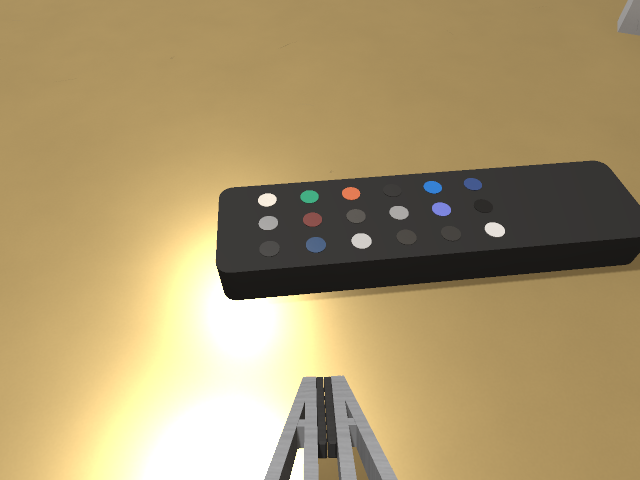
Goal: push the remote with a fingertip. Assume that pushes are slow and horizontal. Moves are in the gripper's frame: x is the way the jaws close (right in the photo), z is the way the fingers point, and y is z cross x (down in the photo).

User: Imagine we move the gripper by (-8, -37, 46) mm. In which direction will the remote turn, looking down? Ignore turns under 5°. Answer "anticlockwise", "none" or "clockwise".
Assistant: clockwise

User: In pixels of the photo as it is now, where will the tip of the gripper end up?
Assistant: (297, 230)

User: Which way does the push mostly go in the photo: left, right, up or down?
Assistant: up

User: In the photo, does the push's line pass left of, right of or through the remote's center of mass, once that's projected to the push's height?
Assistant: Left of it

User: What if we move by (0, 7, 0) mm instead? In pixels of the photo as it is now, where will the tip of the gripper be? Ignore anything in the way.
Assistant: (324, 405)

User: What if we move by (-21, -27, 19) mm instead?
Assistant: (254, 278)

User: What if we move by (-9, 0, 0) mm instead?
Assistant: (293, 383)

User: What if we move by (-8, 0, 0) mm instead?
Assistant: (297, 383)
